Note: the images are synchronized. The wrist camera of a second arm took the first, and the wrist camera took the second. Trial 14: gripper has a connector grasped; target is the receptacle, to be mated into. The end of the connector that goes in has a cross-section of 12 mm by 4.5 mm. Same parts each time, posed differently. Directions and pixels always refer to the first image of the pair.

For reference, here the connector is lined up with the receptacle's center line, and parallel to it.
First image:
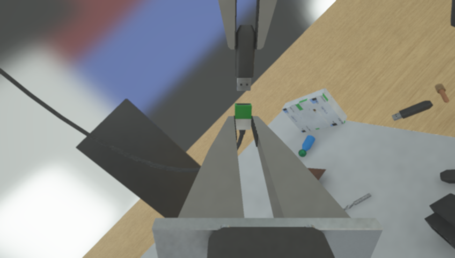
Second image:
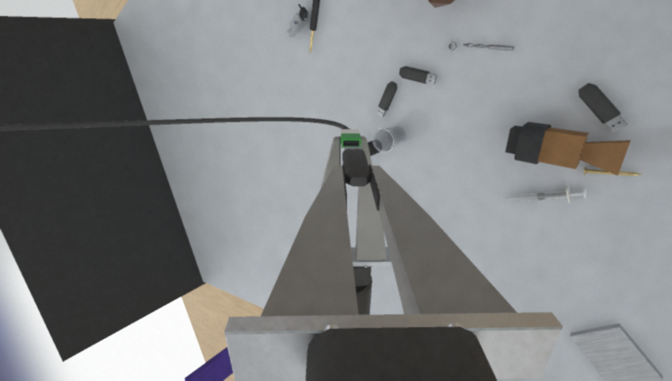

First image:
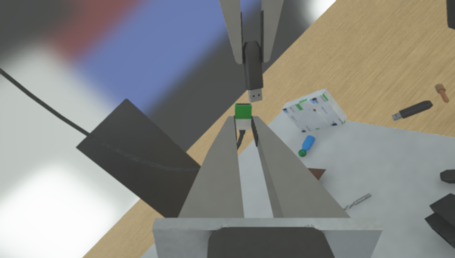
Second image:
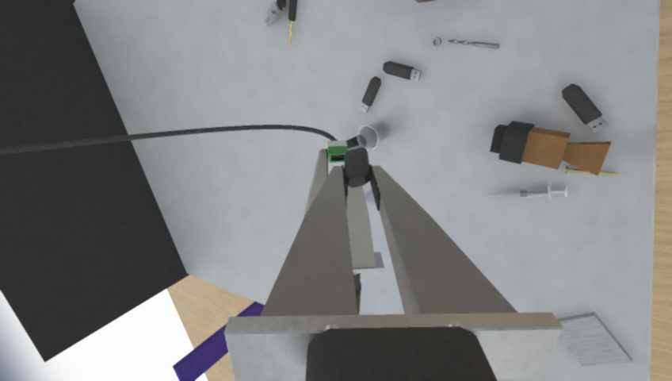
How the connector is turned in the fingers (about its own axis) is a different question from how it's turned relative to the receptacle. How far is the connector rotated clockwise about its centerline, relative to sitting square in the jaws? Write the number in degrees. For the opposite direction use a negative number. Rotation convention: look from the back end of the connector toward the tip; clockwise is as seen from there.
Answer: -17.0

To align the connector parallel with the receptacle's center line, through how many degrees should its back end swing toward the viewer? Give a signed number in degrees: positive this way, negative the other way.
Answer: 2.1

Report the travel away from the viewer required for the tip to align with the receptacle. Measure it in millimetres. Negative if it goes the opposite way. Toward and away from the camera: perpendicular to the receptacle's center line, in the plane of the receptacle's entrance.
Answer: -8.6
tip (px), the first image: (255, 101)
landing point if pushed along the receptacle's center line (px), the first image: (255, 102)
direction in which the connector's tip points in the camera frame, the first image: [0.13, 0.93, 0.33]

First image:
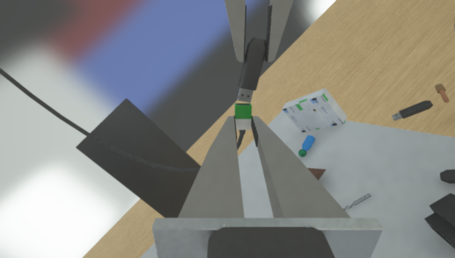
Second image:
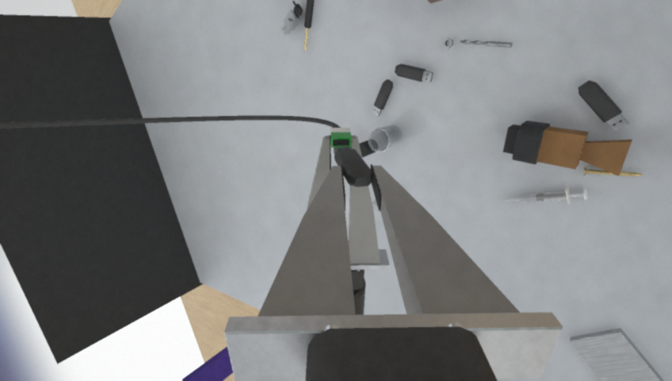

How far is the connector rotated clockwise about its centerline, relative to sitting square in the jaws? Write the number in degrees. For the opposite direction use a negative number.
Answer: 0.1

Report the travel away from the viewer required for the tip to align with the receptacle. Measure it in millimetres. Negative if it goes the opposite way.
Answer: 3.8
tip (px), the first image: (243, 101)
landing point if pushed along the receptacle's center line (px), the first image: (243, 105)
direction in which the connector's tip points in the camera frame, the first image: [-0.20, 0.90, 0.39]

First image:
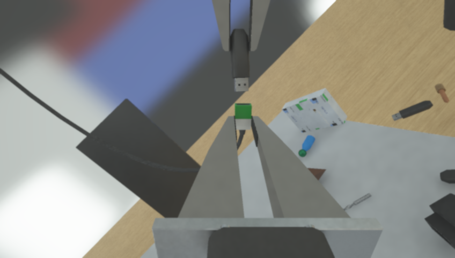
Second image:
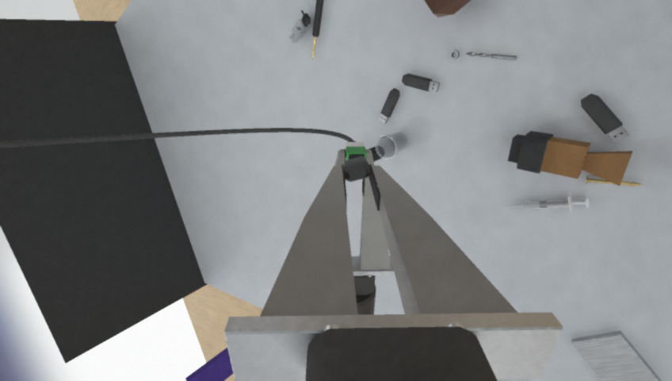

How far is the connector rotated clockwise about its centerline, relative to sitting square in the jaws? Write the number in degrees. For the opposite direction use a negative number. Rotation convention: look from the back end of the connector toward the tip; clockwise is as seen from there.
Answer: -14.4

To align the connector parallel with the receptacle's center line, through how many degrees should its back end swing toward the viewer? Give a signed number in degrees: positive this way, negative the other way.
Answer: 16.4

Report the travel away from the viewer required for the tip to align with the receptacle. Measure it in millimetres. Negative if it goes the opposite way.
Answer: -0.2
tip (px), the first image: (241, 91)
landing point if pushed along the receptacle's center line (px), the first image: (241, 104)
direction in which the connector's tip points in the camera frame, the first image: [0.06, 0.99, 0.10]

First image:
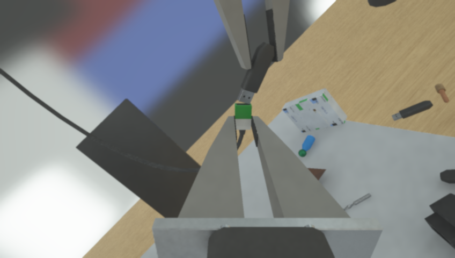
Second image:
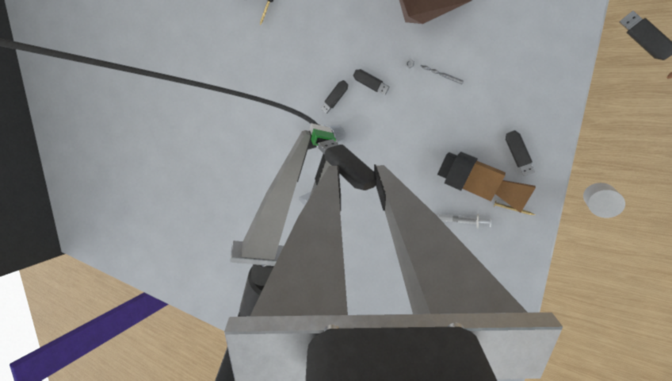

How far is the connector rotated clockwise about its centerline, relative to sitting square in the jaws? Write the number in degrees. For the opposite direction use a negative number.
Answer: 3.5

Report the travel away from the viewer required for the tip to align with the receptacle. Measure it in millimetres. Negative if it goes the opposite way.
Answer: 0.0
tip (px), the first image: (243, 101)
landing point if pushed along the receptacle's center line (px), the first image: (243, 104)
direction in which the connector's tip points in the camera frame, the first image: [-0.36, 0.85, 0.38]

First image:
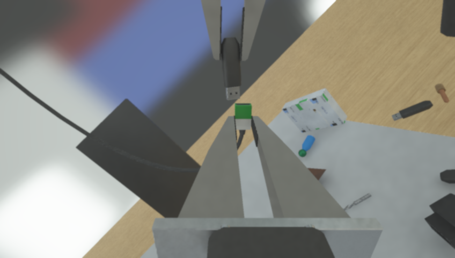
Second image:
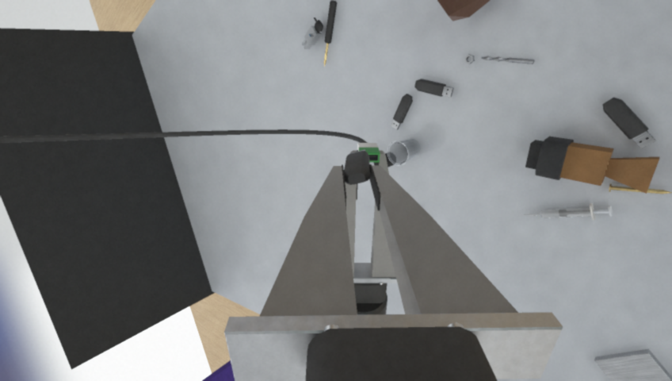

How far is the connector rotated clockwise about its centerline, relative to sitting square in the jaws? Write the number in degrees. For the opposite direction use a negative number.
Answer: -15.0

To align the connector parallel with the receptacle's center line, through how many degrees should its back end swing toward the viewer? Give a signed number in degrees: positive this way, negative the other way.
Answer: 3.8

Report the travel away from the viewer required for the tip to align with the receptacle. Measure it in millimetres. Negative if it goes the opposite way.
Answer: -3.6
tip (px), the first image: (233, 99)
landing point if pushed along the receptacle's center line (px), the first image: (233, 102)
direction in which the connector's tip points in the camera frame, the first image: [0.07, 0.95, 0.32]
